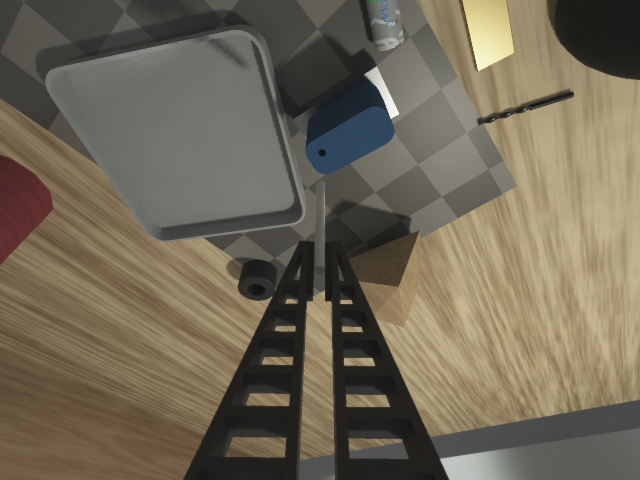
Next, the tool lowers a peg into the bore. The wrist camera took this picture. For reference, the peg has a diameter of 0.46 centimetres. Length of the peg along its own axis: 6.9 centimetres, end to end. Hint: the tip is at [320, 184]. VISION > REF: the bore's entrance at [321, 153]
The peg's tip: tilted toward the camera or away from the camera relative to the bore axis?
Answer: away
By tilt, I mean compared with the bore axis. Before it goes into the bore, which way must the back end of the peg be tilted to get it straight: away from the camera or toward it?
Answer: The back end must be tilted 4° away from the camera.
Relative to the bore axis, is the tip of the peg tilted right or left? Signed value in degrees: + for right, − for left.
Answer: 0
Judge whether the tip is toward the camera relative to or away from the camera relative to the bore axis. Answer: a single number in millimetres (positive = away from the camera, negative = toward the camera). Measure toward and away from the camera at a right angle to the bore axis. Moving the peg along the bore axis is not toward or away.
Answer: 0
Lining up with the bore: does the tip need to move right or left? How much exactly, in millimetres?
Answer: right, 1 mm
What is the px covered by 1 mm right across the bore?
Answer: 1.6
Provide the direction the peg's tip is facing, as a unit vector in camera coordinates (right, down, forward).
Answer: [0.01, -0.62, 0.78]
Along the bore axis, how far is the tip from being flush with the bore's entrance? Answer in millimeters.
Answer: 36 mm
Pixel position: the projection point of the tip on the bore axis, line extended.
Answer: [321, 183]
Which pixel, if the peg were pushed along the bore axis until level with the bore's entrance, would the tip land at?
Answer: [320, 153]
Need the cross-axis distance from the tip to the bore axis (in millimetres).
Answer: 1 mm
